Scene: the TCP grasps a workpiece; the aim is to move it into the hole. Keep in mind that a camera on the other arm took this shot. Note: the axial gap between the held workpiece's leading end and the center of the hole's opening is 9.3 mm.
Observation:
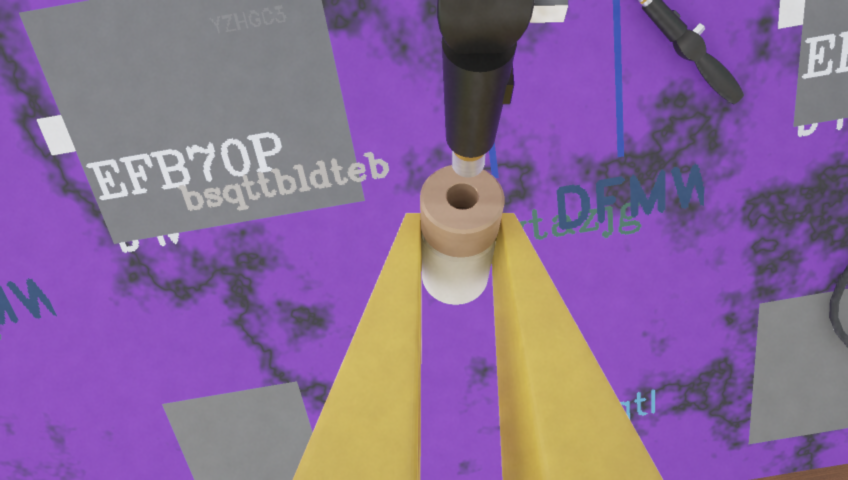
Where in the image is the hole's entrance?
[462, 195]
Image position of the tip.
[467, 163]
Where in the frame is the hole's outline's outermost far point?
[463, 183]
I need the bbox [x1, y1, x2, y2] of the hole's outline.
[446, 183, 478, 209]
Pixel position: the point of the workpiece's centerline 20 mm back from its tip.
[479, 34]
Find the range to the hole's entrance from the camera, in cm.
7.0 cm
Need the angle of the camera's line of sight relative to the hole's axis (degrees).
35 degrees
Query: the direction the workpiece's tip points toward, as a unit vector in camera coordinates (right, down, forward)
[0.02, 0.37, 0.93]
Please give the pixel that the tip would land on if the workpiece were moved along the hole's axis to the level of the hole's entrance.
[463, 209]
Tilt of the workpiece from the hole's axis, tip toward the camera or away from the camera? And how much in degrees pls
Away, 8 degrees
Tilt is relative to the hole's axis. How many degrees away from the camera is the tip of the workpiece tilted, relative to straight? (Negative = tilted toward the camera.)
8°
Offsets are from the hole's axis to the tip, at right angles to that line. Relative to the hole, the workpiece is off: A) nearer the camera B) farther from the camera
A
